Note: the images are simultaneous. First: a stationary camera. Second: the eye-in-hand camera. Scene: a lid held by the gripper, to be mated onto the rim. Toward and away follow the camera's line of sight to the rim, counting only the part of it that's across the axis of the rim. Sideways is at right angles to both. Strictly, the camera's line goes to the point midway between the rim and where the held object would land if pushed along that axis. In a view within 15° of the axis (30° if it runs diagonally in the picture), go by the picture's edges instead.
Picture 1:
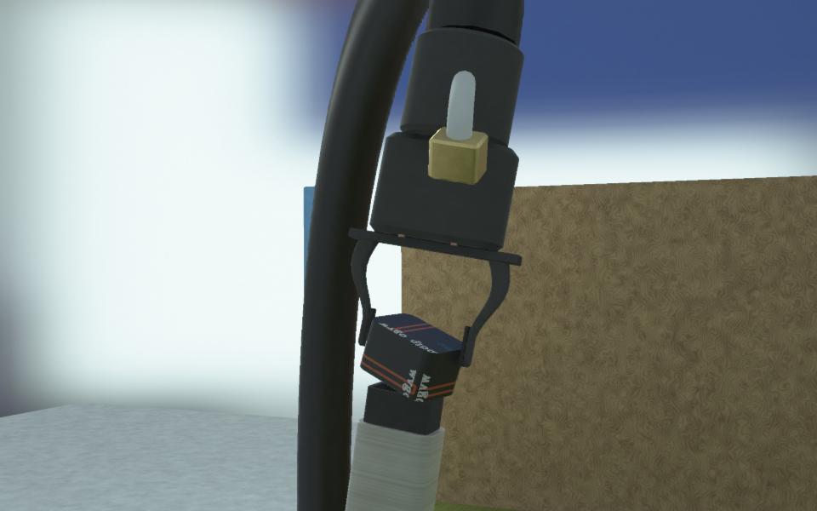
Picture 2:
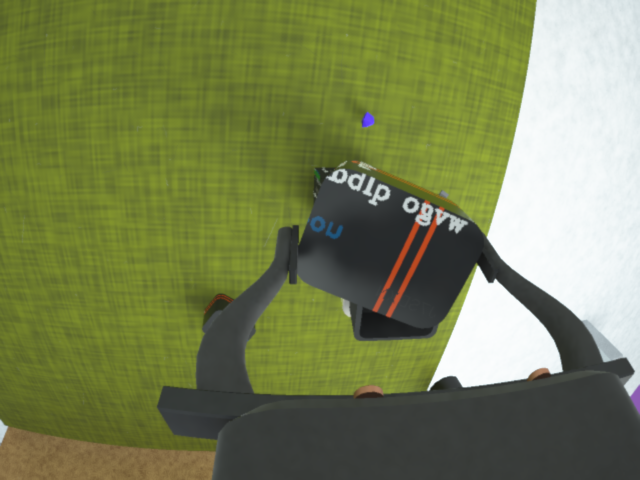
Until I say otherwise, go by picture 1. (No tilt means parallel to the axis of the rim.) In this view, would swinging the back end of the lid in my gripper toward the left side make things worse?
No

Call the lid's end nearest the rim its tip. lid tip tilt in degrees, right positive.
-8

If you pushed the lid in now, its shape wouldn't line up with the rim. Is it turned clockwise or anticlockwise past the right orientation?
It's turned clockwise past it.

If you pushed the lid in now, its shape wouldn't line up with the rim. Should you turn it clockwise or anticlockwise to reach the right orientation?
Turn it anticlockwise.

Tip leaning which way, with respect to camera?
Away from the camera.

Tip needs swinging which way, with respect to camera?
Toward the camera.

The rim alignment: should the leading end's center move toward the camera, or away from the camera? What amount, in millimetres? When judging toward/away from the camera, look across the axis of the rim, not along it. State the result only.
away, 63.8 mm

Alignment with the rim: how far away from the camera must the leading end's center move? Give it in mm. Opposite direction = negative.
63.8

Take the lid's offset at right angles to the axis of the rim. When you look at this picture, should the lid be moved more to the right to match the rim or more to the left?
right

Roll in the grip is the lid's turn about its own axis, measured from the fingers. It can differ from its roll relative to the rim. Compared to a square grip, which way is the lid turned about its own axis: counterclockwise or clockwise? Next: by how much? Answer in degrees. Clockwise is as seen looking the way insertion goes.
clockwise, 19 degrees
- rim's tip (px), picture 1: (406, 390)
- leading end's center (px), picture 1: (406, 379)
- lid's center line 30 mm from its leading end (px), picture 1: (418, 336)
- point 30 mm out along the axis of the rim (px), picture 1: (412, 347)
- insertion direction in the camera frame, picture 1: [-0.14, 0.99, 0.05]
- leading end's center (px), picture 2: (386, 226)
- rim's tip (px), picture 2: (399, 316)
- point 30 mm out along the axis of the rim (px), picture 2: (413, 356)
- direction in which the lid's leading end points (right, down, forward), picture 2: [0.15, -0.30, 0.94]
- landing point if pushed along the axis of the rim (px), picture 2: (377, 209)
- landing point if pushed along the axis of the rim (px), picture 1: (402, 408)

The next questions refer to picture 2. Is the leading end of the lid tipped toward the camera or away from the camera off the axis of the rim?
away

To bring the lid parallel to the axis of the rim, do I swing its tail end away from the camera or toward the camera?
away
